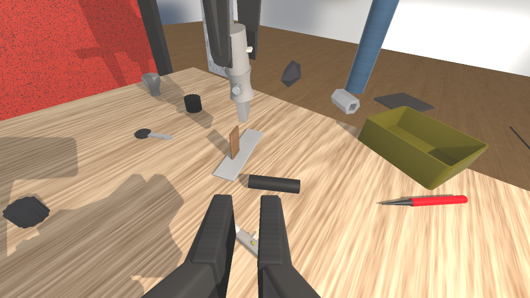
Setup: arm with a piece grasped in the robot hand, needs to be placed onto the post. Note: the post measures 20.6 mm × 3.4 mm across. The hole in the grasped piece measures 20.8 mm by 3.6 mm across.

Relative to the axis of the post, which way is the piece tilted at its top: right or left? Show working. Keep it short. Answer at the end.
Bottom at (245,114)
50 mm back along its center line: (238,69)
If it were straight, that would be at (244,67)
The difference has a component of 6.6 px left
At about 1.1 px/mm, that's 6.6 / 1.1 = 6.0 mm
Its top leans asin(6.0 / 50) = 7° that way, so its bottom points right
Final answer: Left
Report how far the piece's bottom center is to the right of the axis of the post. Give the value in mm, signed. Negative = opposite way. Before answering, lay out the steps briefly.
Bottom at (245,114), post at (234,130)
Gap along the axis ≈ 19.3 mm
Pushed straight on, it lands at (245,129)
Its miss has a component of 11.0 px right
Scale that way ≈ 0.88 px/mm
Offset = 11.0 / 0.88 = 12.5 mm
Final answer: 12.5
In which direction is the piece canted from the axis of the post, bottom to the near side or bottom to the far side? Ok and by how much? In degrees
Far side, 5 deg
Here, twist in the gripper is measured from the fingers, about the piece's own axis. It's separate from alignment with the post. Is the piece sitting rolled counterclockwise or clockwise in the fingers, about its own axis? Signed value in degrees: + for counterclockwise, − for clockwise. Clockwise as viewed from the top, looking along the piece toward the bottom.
29
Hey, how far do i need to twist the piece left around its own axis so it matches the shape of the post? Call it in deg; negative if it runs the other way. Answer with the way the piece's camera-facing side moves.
14
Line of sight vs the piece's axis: 54 deg
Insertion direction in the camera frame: [-0.06, 0.76, 0.65]
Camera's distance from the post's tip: 22.8 cm
